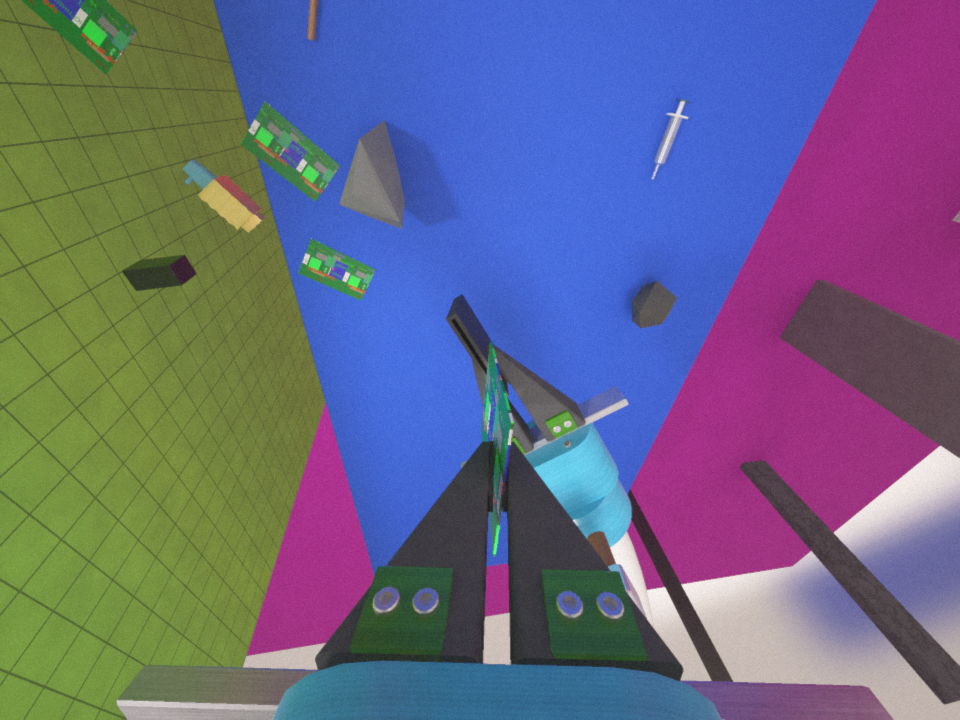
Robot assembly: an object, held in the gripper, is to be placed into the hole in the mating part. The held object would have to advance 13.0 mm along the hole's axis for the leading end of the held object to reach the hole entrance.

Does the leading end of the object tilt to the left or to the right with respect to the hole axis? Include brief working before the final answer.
Leading end at [486, 387]
50 mm back along its center line: [493, 435]
If it were straight, that would be at [486, 438]
The difference has a component of 7.3 px to the right
At about 2.34 px/mm, that's 7.3 / 2.34 = 3.1 mm
Its back end leans asin(3.1 / 50) = 4° that way, so its leading end points to the left
Final answer: left

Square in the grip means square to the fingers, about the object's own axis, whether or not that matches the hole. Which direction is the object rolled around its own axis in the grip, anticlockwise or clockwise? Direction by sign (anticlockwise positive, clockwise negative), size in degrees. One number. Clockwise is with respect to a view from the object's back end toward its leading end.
-6

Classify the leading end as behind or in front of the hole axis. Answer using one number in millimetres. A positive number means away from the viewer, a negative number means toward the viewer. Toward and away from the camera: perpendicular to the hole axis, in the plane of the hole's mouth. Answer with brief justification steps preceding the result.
Leading end at [486, 387], hole at [478, 359]
Gap along the axis ≈ 13.0 mm
Pushed straight in, it lands at [486, 377]
Its miss has a component of 18.3 px away from the viewer
Scale that way ≈ 1.56 px/mm
Offset = 18.3 / 1.56 = 11.7 mm
Final answer: 11.7

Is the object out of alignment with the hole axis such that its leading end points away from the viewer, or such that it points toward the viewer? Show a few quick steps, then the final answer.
Leading end at [486, 387]
50 mm back along its center line: [493, 435]
If it were straight, that would be at [486, 438]
The difference has a component of 3.2 px toward the viewer
At about 2.0 px/mm, that's 3.2 / 2.0 = 1.6 mm
Its back end leans asin(1.6 / 50) = 2° that way, so its leading end points away from the viewer
Final answer: away

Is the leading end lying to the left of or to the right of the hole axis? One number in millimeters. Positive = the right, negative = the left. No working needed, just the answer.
4.6

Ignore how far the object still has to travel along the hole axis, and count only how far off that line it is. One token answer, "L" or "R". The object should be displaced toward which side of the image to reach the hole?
L

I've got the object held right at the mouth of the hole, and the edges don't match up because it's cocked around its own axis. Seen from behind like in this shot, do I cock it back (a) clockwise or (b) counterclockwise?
b

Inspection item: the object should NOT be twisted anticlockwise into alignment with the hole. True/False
False
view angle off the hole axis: 21°
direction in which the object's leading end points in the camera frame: [-0.07, -0.32, 0.94]
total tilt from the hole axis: 4°
